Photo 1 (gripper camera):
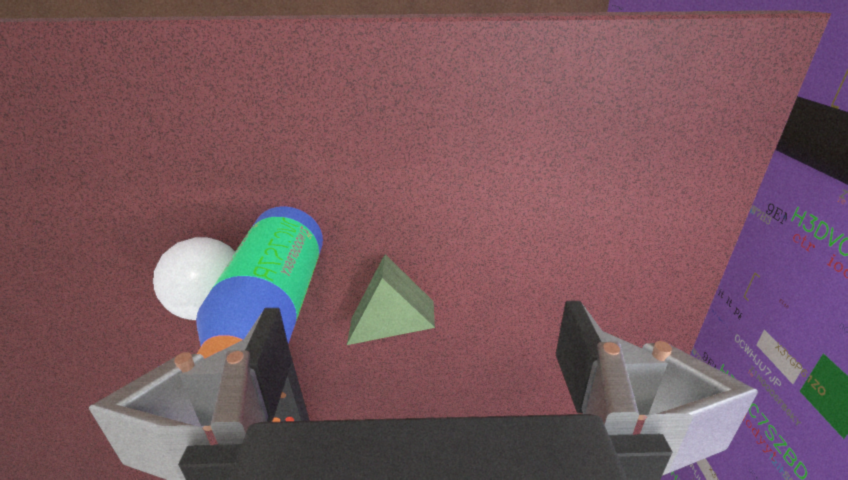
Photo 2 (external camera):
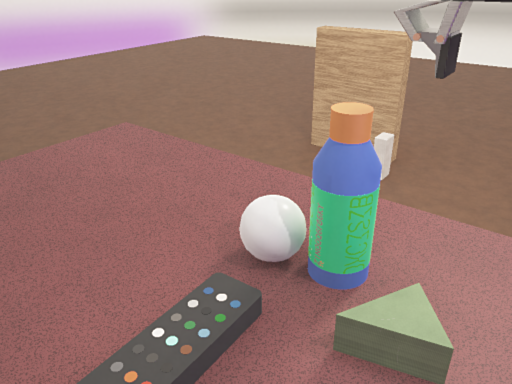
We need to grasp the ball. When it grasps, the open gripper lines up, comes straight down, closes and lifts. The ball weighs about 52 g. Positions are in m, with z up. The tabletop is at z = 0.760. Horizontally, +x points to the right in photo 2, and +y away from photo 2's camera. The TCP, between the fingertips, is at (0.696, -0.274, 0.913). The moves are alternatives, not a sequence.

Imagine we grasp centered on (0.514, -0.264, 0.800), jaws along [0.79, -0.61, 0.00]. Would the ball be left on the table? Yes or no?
Yes

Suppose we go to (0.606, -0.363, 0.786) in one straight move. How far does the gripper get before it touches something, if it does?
About 0.060 m

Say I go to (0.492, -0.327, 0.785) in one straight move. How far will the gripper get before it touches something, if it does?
About 0.045 m

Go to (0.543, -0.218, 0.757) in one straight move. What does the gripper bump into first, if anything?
The bottle
